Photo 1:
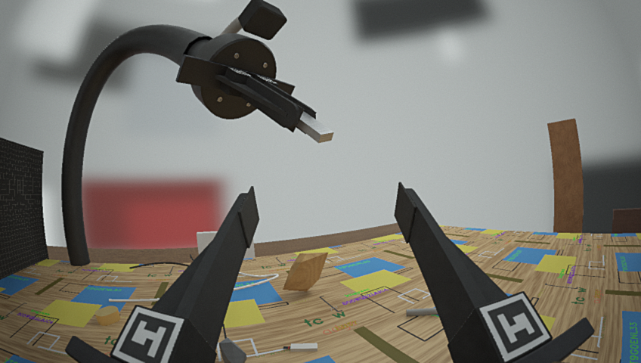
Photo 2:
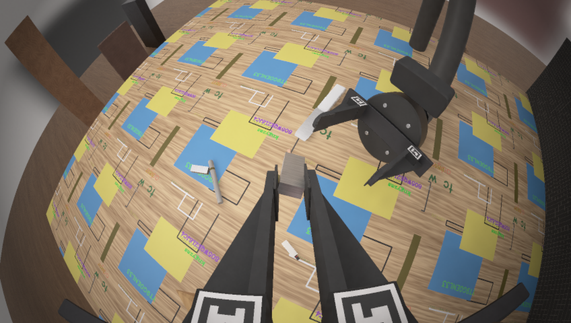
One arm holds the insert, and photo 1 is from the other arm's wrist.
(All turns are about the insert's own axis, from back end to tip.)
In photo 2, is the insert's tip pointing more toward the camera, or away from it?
Away
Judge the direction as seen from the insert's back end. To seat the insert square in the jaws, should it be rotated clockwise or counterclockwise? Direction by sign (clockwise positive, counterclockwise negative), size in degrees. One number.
-16
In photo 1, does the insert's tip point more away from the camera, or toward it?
Toward
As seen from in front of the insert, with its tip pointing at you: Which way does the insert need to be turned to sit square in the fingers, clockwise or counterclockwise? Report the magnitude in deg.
16 degrees clockwise
